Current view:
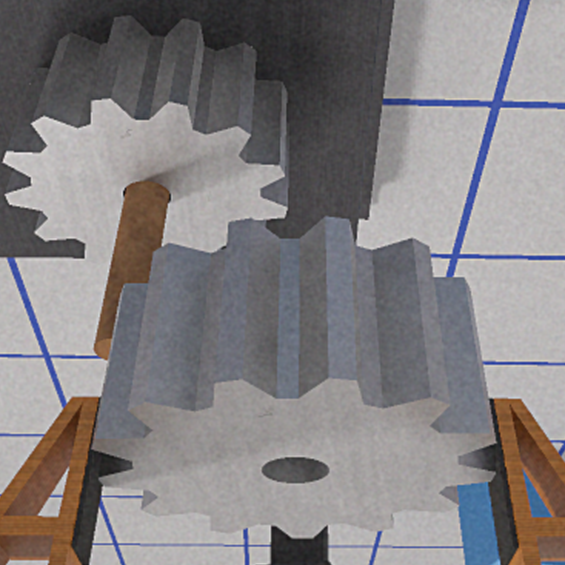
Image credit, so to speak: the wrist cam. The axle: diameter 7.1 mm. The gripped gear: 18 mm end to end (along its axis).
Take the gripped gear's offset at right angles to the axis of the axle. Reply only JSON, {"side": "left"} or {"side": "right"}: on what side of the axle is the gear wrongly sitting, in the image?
{"side": "right"}
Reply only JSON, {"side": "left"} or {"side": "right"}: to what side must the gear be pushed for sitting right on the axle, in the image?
{"side": "left"}
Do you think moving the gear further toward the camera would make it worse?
Yes
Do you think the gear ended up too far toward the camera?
Yes
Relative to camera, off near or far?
Near
